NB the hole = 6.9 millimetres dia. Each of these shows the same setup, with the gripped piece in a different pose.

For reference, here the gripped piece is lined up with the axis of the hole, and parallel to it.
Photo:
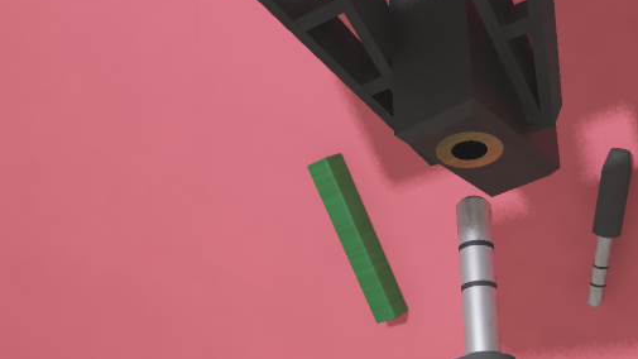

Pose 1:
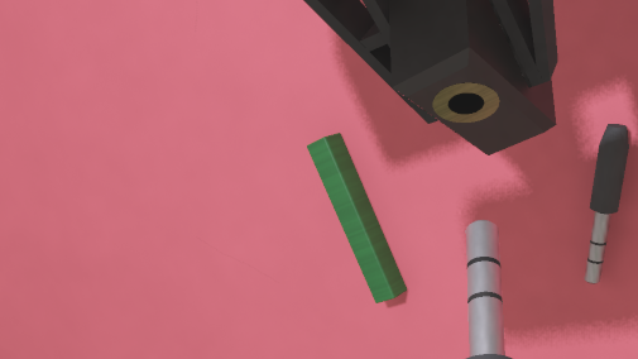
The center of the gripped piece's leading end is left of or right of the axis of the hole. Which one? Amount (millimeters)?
1.4 mm right
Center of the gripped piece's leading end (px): (482, 226)

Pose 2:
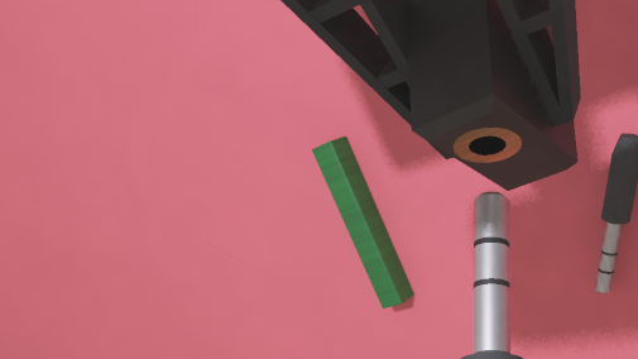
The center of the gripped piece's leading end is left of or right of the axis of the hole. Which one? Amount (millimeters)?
0.0 mm
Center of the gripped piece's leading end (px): (491, 196)

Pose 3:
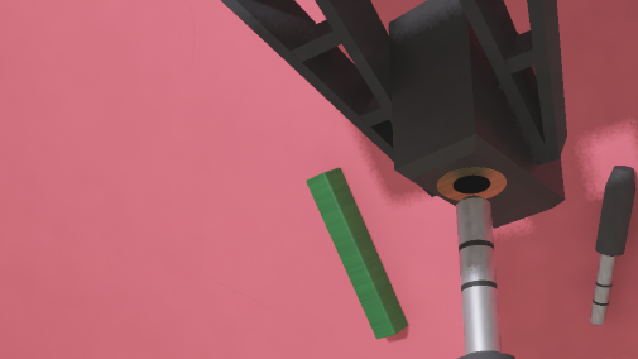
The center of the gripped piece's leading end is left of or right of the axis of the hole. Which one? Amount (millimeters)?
0.0 mm
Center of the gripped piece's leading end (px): (472, 201)

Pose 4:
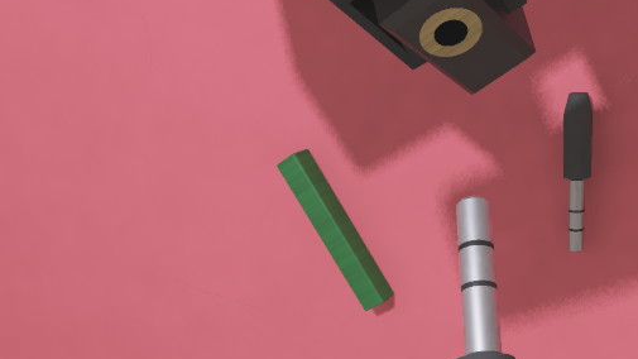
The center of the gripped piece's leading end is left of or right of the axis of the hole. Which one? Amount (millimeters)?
3.8 mm left
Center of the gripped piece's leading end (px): (472, 201)

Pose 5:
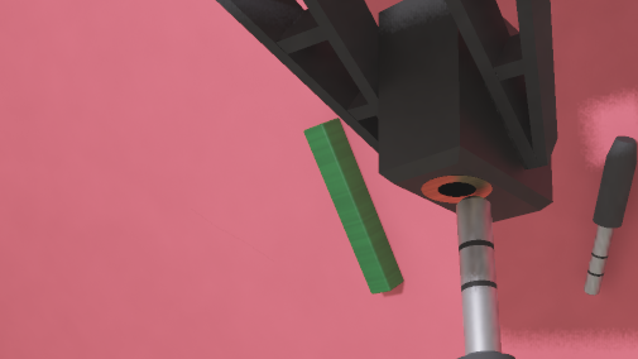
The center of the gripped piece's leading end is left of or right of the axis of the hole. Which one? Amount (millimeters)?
2.9 mm right
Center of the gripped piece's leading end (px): (472, 201)

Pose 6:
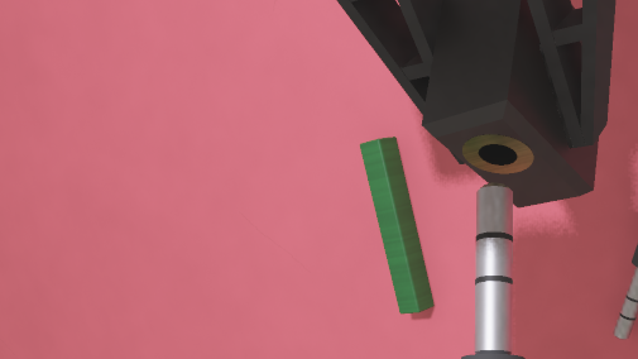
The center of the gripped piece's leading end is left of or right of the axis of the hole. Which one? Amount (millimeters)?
0.3 mm right
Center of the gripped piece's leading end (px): (494, 187)
